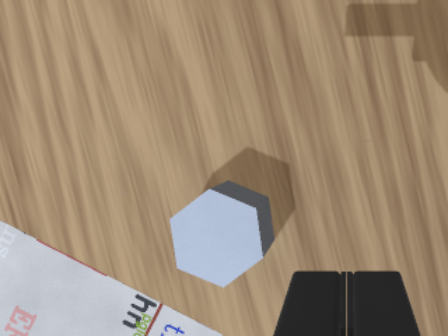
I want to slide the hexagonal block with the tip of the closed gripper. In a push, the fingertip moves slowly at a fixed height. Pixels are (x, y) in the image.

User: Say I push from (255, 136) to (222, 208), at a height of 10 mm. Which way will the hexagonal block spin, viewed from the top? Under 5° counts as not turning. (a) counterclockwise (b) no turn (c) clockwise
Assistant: a
